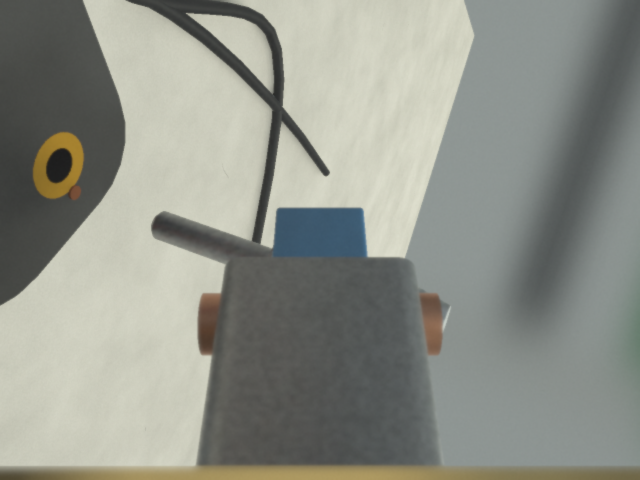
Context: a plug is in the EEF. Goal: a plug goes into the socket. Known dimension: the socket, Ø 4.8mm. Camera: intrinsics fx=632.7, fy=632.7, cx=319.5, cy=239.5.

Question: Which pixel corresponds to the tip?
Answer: (157, 223)

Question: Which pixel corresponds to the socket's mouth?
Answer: (59, 165)

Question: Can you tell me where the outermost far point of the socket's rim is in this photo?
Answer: (70, 170)

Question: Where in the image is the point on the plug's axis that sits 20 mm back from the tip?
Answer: (289, 271)

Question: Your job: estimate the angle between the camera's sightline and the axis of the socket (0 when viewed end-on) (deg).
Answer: 51

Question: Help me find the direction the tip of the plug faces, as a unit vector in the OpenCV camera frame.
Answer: [-0.91, -0.31, 0.27]

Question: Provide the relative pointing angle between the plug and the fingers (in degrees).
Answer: 66

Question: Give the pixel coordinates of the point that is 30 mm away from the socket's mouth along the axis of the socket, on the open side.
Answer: (264, 236)

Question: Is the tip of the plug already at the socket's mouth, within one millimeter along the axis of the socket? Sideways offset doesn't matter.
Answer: no

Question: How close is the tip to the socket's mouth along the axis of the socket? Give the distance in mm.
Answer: 11.7 mm

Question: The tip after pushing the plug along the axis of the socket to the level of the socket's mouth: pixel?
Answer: (87, 198)

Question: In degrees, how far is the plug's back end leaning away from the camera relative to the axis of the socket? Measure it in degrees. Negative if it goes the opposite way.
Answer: 0

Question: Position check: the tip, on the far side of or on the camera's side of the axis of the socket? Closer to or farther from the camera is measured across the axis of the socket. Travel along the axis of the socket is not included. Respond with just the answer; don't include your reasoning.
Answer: far side

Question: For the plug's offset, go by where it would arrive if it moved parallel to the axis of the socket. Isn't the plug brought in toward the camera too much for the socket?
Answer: No

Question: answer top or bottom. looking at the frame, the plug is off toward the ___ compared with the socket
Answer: bottom

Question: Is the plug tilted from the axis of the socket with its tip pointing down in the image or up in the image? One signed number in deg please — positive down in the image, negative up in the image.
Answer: 0

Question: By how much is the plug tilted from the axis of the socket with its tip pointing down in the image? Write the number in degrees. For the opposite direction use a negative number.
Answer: 0
